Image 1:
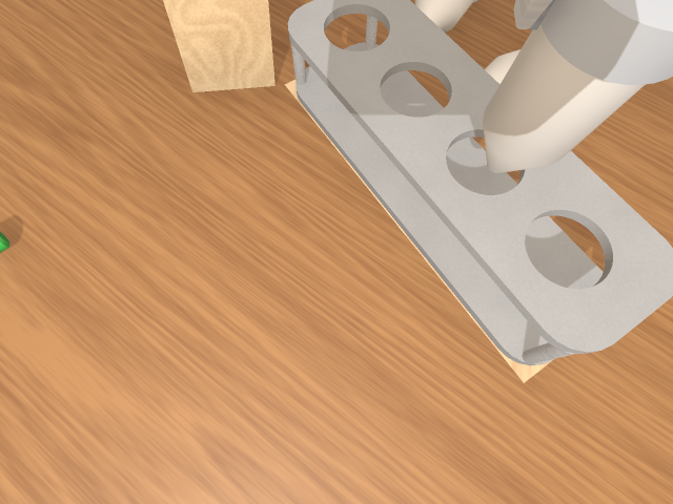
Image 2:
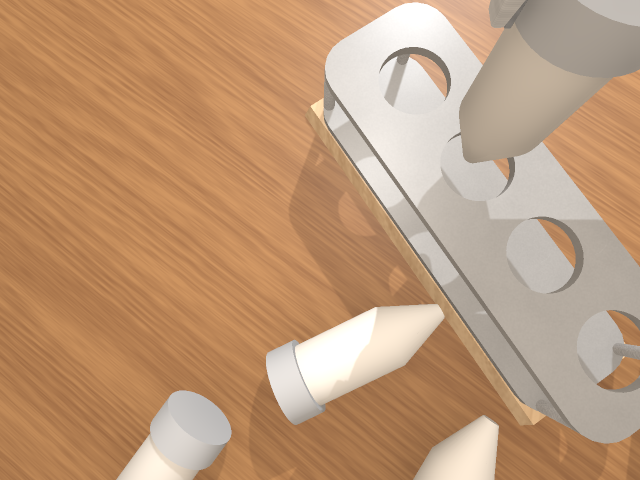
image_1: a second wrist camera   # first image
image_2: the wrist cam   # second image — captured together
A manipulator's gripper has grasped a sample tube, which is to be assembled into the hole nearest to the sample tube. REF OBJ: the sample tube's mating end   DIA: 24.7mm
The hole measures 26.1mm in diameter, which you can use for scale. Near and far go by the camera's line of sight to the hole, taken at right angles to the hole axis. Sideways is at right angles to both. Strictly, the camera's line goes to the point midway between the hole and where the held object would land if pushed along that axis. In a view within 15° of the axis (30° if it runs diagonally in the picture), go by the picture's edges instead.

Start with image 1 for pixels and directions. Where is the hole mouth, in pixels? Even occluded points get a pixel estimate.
(485, 161)

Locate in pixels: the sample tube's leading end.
(496, 164)

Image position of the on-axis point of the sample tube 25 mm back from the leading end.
(533, 120)

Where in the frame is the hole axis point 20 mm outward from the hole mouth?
(509, 120)

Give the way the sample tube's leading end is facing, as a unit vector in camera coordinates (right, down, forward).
[0.00, 0.26, 0.97]

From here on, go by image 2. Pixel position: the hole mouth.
(477, 164)

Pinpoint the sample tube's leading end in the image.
(471, 155)

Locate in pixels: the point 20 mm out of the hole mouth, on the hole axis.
(506, 141)

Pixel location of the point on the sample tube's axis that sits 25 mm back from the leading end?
(506, 112)

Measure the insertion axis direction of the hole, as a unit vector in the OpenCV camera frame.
[-0.01, 0.14, 0.99]

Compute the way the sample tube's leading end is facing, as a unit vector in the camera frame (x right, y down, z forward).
[0.00, 0.26, 0.97]

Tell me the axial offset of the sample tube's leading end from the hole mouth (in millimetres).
1.9

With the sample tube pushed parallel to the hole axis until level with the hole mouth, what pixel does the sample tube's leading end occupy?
(469, 157)

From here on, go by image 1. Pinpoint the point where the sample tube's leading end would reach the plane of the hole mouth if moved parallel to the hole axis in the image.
(494, 167)

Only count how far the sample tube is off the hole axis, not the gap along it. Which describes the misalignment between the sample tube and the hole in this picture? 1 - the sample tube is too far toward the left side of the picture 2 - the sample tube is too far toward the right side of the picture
2

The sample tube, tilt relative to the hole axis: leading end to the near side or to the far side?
far side

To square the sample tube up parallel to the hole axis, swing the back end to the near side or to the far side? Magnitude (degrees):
6° to the far side

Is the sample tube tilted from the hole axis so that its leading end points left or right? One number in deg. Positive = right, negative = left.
-4

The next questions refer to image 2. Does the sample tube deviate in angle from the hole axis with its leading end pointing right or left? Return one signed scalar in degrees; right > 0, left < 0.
0
